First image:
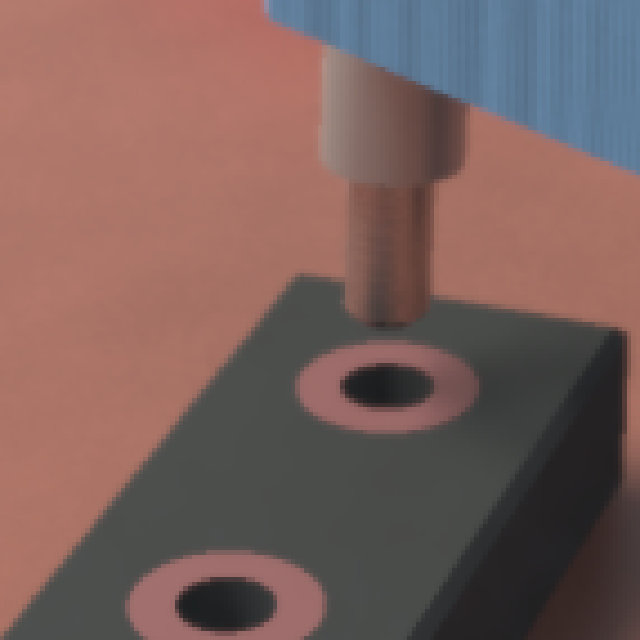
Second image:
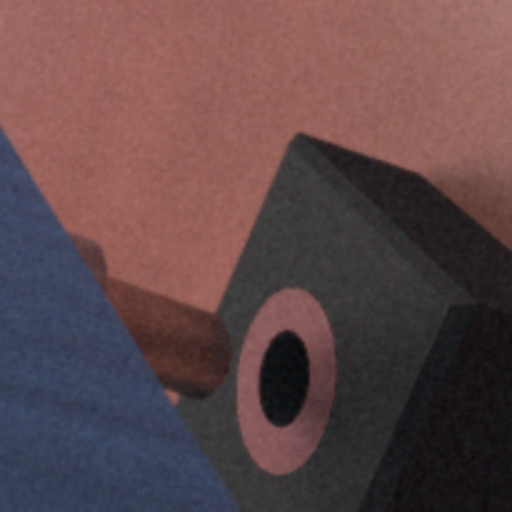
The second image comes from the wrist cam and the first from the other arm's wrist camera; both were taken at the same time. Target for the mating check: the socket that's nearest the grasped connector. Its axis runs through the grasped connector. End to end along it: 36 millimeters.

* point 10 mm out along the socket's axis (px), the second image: (153, 339)
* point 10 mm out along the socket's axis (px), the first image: (387, 248)
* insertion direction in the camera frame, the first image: [0.04, 0.84, 0.54]
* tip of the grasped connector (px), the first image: (386, 315)
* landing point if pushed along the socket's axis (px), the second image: (282, 379)
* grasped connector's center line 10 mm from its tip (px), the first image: (392, 171)
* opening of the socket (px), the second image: (284, 378)
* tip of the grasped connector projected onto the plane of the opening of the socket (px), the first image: (386, 388)
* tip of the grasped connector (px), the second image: (214, 359)
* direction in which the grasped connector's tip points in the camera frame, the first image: [0.00, 0.86, 0.51]
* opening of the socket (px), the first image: (387, 387)
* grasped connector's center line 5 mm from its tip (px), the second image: (151, 337)
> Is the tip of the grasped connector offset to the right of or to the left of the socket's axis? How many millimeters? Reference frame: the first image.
0.1 mm left
